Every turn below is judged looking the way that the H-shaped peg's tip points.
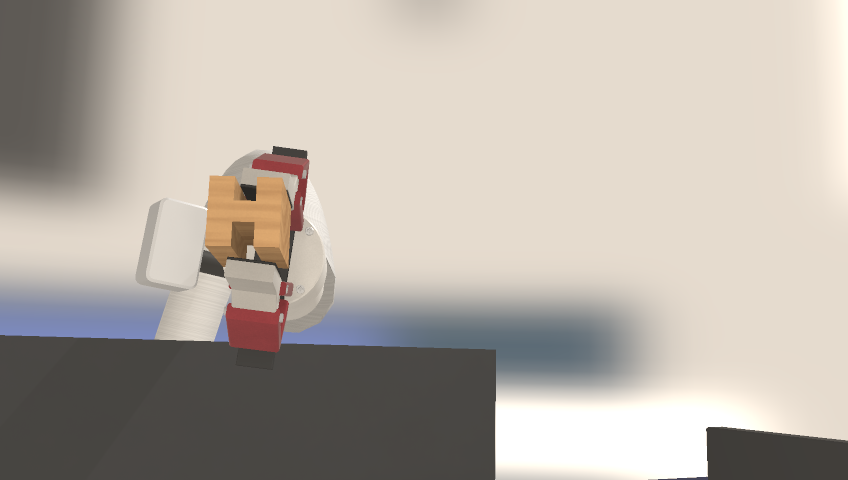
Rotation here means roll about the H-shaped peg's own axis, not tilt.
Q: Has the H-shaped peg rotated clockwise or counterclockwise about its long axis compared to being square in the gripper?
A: clockwise

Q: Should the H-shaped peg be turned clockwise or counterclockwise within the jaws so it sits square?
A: counterclockwise
